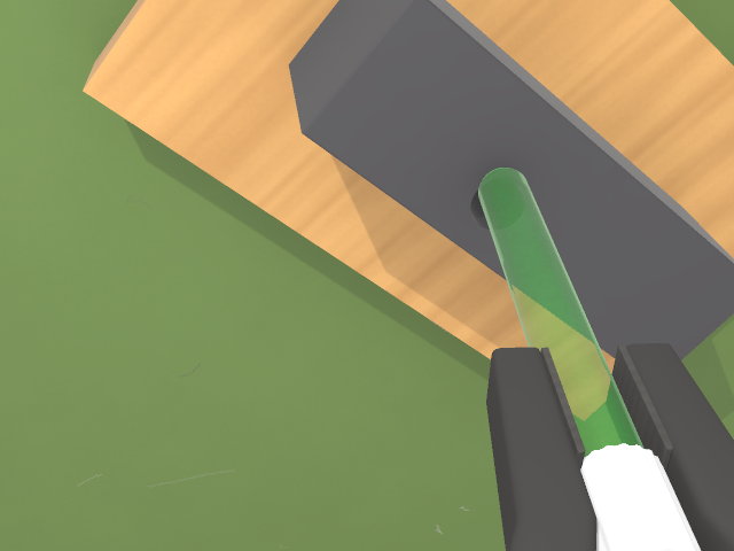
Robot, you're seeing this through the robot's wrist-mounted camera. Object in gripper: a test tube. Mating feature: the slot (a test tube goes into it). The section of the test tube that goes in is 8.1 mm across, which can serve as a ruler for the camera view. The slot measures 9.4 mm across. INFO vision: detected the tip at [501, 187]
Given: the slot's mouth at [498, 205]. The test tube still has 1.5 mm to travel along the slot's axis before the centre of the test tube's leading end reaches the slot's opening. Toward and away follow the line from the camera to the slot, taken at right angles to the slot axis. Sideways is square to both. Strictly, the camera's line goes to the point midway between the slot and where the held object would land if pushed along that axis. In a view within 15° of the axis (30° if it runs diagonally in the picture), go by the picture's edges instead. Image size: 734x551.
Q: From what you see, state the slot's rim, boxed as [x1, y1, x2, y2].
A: [470, 179, 525, 230]

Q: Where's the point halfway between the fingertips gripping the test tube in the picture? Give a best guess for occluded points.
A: [577, 375]

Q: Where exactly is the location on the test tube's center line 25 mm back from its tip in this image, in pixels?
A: [534, 272]

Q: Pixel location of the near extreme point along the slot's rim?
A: [485, 183]

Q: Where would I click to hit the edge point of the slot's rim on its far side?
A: [510, 225]

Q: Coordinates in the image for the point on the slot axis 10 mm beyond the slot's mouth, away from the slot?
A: [514, 232]

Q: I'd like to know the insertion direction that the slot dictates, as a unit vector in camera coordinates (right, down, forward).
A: [-0.13, -0.51, 0.85]

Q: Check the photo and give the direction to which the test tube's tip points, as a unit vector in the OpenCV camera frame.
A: [-0.06, -0.56, 0.83]

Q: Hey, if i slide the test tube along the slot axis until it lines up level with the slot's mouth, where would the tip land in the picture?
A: [499, 183]

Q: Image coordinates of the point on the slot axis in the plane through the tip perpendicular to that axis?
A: [500, 209]

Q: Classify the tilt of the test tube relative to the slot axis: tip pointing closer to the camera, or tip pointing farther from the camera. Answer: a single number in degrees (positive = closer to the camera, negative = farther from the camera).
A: +1

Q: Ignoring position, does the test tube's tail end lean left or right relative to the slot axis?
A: Left

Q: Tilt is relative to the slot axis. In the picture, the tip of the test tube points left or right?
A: right

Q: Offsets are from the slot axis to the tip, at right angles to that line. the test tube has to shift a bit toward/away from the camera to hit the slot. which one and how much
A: away, 3 mm

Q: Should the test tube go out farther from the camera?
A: Yes
